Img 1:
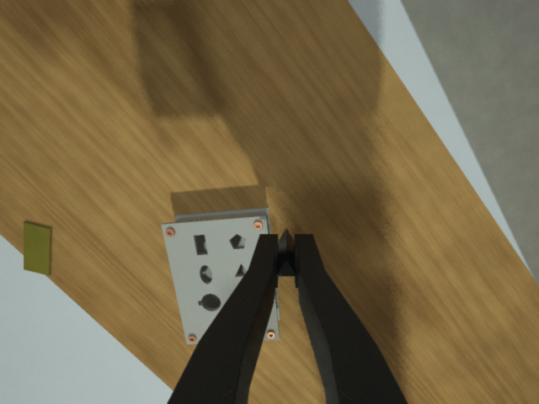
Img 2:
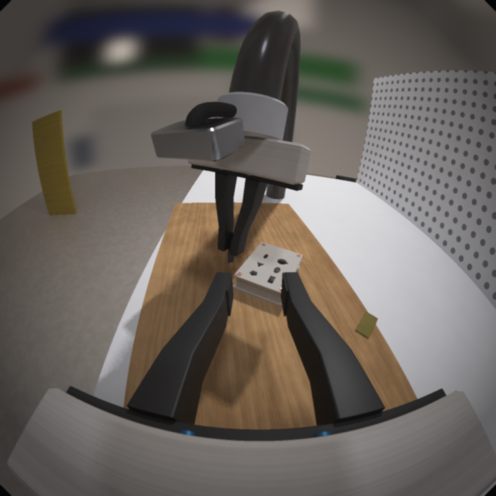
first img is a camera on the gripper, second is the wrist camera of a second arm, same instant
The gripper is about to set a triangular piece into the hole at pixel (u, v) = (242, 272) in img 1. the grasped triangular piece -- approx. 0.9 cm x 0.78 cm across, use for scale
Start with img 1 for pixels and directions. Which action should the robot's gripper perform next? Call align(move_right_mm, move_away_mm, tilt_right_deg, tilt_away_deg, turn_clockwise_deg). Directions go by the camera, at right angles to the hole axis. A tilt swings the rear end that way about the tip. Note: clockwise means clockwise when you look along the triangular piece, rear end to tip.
align(-22.5, 35.1, 0, 0, -5)

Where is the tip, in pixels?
[286, 235]

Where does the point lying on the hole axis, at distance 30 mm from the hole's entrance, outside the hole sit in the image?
[232, 299]

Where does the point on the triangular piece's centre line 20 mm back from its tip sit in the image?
[286, 249]

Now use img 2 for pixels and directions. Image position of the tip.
[229, 261]

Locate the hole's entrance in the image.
[260, 264]

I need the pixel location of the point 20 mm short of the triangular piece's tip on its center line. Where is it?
[230, 248]

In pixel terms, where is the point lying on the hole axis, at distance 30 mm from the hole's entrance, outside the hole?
[262, 245]

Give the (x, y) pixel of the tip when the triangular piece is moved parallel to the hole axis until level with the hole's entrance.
[229, 267]

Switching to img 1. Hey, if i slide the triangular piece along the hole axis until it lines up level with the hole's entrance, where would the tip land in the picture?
[286, 230]
